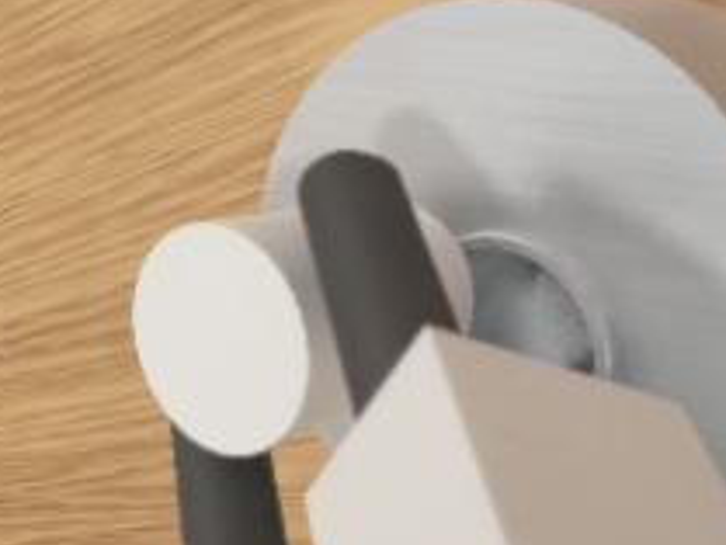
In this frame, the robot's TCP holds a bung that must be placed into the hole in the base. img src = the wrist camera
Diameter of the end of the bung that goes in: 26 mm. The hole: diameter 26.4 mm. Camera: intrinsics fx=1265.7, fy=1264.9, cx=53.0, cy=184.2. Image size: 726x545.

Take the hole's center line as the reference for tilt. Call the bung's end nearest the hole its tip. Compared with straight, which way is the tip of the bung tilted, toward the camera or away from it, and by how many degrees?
Toward the camera, 2°

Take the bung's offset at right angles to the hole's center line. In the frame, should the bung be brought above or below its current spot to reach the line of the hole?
Below

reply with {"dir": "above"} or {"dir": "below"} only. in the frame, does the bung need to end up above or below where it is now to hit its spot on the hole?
{"dir": "below"}

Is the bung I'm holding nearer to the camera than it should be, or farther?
It's farther than it should be.

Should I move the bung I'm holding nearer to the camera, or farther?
I should move it nearer.
